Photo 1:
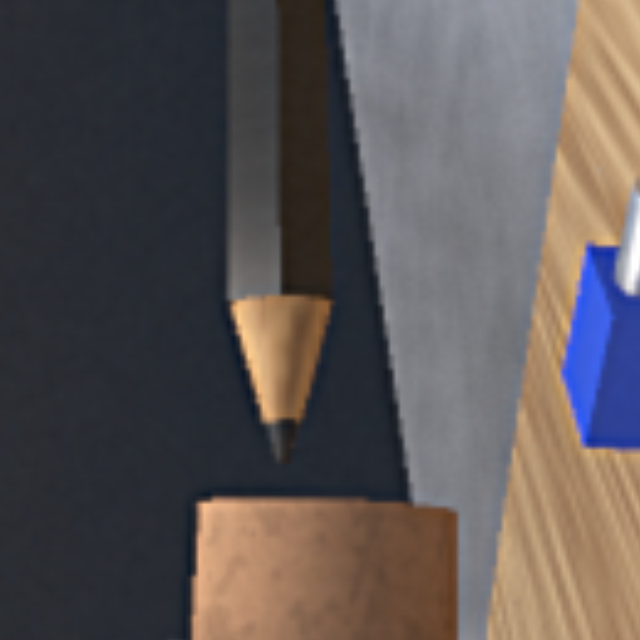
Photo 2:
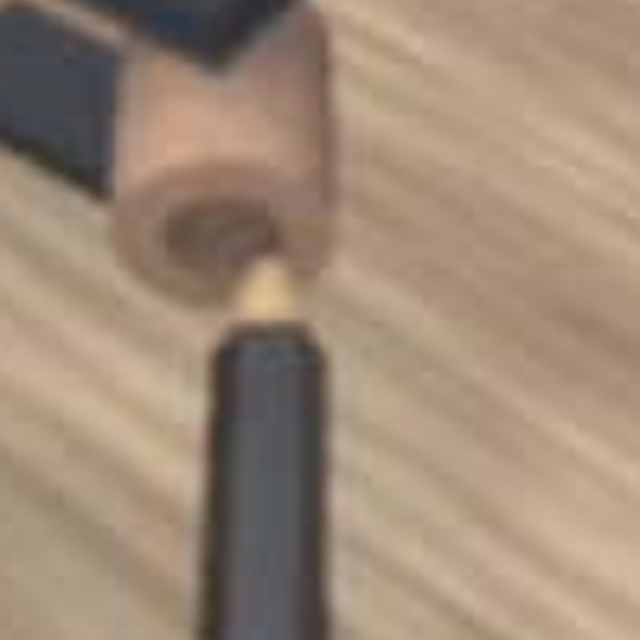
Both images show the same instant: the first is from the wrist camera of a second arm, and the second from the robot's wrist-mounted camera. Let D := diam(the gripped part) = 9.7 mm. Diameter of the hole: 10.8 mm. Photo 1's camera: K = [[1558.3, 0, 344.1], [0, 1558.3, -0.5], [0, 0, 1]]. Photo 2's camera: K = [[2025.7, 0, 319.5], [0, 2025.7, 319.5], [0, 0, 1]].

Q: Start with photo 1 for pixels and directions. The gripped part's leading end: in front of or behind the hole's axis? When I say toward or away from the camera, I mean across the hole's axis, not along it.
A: Behind

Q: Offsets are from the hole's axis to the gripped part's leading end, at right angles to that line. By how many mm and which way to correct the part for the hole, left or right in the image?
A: 4 mm right

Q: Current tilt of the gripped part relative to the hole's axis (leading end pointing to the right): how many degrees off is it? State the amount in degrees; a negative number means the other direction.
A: 3.1

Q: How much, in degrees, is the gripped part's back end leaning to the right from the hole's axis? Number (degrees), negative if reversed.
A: -3.1

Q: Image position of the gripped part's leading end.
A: (283, 461)

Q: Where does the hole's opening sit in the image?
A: (328, 508)

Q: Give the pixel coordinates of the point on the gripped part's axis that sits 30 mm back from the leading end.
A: (279, 106)

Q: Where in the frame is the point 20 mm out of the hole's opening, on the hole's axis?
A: (336, 254)

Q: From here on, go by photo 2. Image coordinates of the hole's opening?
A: (223, 238)

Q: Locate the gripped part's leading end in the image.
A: (271, 243)

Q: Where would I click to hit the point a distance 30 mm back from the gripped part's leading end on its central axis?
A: (265, 529)

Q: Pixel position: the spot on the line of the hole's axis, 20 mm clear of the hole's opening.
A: (219, 423)

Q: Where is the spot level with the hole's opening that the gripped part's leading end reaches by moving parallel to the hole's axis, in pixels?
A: (271, 209)

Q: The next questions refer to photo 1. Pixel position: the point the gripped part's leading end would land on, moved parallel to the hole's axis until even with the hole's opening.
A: (281, 510)

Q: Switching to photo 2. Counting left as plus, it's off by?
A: -4 mm

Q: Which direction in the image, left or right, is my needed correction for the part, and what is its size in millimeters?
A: Left, 4 mm
